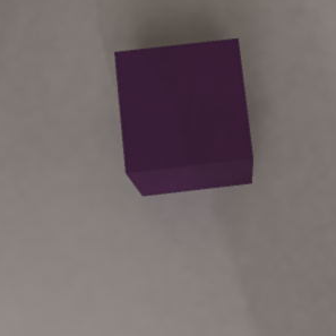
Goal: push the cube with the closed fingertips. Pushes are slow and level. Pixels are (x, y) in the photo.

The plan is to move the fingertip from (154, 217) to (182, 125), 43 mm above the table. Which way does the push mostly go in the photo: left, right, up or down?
up

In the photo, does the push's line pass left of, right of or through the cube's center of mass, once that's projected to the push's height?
Through it

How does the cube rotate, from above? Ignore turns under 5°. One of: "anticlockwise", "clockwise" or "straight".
straight
